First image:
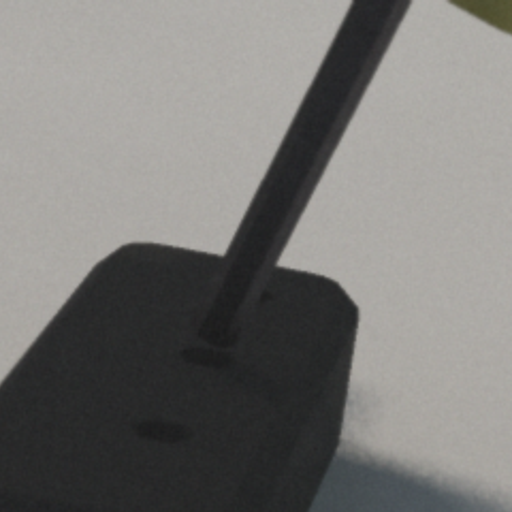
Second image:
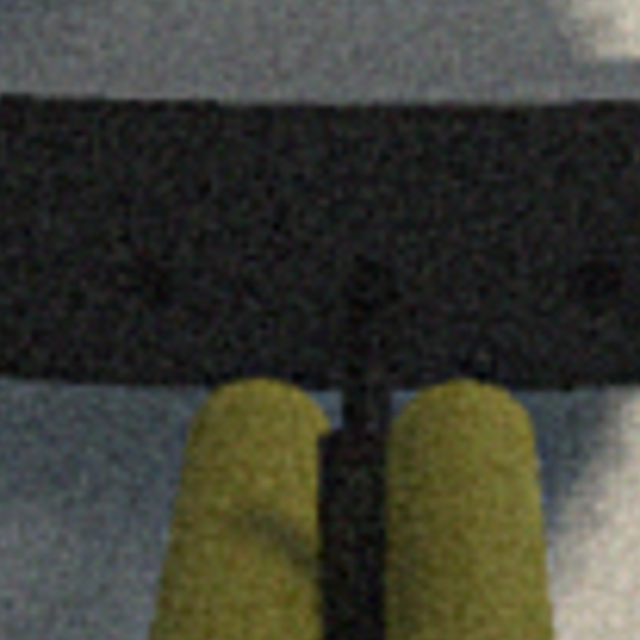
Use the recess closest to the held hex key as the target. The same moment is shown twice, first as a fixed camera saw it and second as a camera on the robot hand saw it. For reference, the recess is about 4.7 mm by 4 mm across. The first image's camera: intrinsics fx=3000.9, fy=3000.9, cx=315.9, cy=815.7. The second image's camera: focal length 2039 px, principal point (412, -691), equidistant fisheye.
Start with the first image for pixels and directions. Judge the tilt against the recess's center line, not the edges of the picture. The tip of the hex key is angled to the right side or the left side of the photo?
It is angled to the left side.

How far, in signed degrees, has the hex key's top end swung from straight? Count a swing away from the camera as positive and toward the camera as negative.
-3°
